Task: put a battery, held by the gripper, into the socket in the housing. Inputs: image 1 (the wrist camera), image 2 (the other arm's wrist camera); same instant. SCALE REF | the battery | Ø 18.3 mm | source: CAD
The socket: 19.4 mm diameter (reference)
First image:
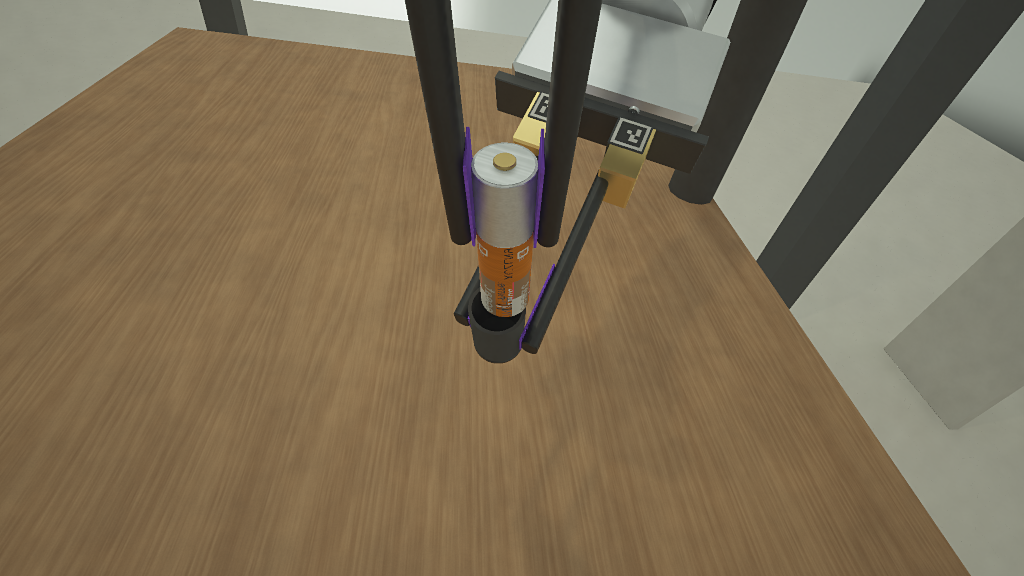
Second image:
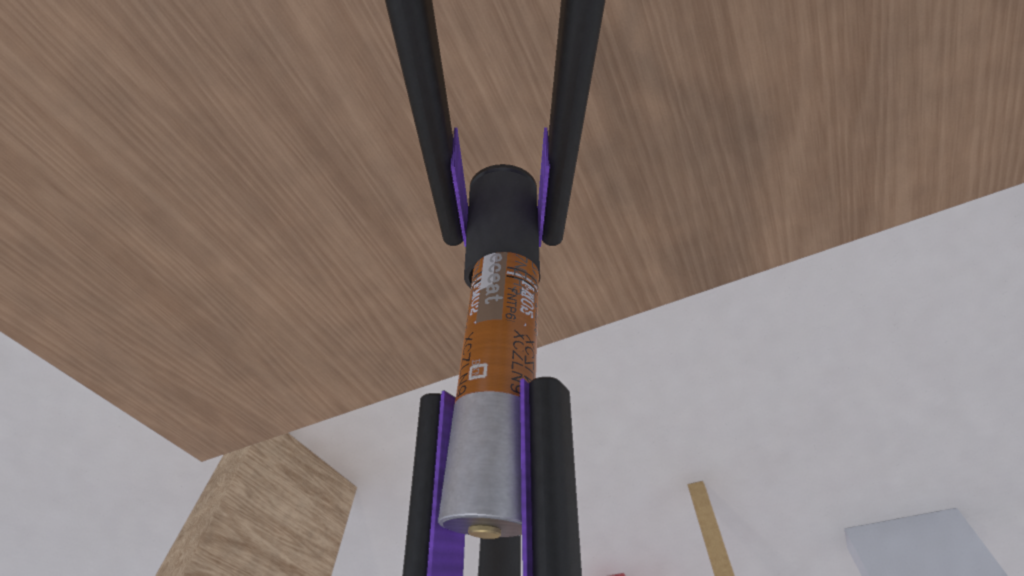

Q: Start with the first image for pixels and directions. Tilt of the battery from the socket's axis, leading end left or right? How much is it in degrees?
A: 0 degrees
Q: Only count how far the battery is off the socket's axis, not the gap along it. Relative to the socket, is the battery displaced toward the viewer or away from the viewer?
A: Away from the viewer
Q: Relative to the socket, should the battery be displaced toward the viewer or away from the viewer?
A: Toward the viewer
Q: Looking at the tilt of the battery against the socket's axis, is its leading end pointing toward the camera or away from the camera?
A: toward
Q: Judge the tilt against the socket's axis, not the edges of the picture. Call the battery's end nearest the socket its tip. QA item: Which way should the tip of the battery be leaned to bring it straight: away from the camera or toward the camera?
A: The tip should be leaned 8° away from the camera.
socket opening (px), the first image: (497, 307)
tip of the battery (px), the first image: (505, 297)
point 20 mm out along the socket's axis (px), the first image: (496, 283)
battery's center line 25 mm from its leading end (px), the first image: (505, 256)
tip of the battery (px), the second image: (506, 273)
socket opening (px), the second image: (502, 278)
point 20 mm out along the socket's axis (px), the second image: (501, 341)
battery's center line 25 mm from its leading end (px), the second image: (499, 350)
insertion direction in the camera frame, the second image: [0.00, -0.85, 0.52]
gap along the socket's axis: 1.3 mm
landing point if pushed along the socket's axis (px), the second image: (506, 269)
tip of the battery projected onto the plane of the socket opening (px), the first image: (505, 298)
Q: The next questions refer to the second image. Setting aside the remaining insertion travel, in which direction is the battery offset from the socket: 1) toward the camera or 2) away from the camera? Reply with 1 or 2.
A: 1
